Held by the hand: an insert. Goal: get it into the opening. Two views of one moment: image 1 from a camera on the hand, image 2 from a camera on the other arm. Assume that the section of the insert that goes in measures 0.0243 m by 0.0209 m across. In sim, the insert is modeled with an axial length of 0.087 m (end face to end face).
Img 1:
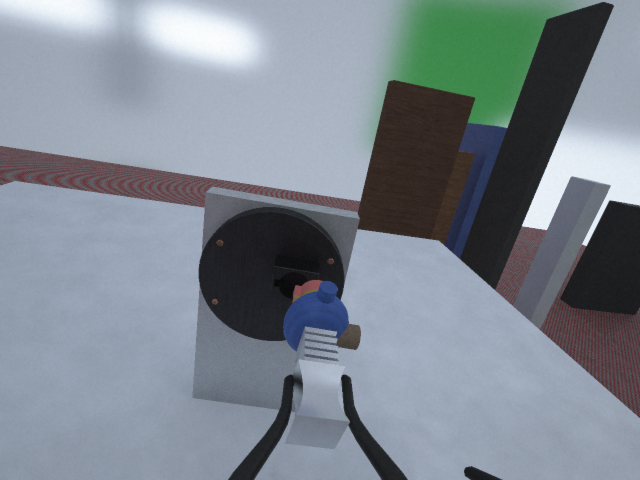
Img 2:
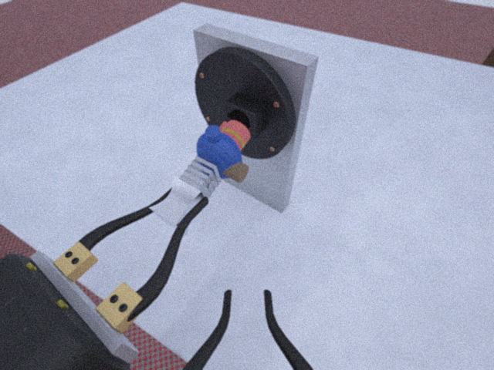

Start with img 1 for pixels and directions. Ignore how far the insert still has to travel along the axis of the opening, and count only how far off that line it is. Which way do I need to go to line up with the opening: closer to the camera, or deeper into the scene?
Deeper into the scene.
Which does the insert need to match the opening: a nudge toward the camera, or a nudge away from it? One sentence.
It needs a nudge away from the camera.
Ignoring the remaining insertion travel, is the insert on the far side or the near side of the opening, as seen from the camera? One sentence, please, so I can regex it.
It is on the near side.
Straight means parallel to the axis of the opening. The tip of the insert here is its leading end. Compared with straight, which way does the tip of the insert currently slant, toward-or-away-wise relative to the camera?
Toward the camera
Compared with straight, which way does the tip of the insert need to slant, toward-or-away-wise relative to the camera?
Away from the camera
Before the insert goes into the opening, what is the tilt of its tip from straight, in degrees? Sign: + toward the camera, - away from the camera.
+12.9°
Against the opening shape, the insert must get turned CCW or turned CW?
CCW
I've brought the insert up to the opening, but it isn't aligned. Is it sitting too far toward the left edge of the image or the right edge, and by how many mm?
The right edge, 15 mm
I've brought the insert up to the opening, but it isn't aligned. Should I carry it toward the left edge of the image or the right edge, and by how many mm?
The left edge, 15 mm
